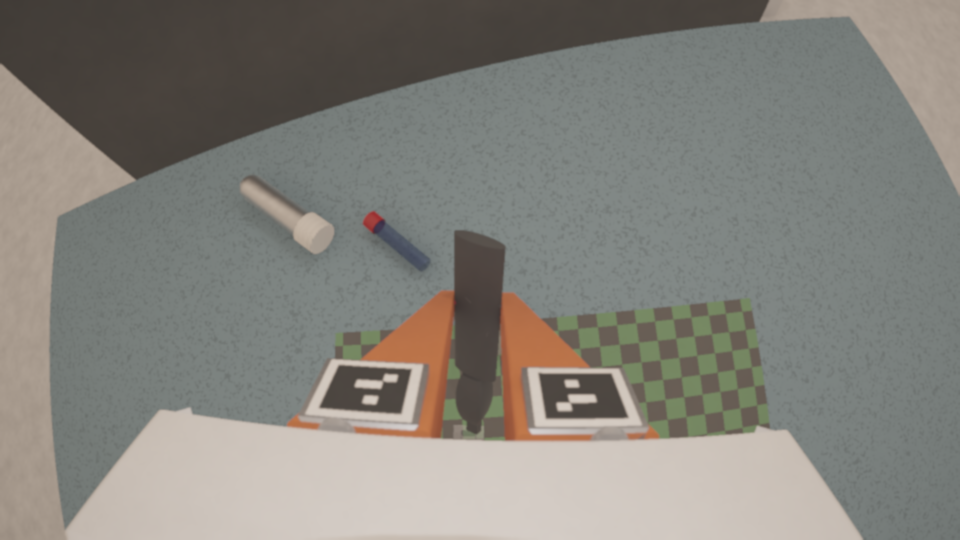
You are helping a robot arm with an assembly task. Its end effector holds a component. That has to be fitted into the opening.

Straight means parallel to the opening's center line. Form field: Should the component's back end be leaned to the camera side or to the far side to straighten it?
The back end should be leaned 4.3° to the far side.
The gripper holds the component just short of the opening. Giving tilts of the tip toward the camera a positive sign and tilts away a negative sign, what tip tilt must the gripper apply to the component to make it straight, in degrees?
+4.3°
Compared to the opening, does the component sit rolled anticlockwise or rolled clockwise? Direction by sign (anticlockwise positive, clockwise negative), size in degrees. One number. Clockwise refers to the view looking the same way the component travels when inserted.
-27.1
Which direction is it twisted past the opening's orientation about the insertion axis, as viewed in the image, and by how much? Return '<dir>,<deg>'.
clockwise,27.1
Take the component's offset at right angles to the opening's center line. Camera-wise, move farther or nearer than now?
Farther
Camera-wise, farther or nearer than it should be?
Nearer
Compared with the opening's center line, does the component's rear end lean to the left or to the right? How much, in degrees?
0.0°
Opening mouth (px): (468, 433)
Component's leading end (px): (473, 430)
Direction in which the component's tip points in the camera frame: [-0.03, 0.78, 0.62]
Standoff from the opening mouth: 4.9 mm
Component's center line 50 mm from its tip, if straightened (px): (476, 306)
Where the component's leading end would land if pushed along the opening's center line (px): (472, 439)
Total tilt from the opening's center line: 4.3°
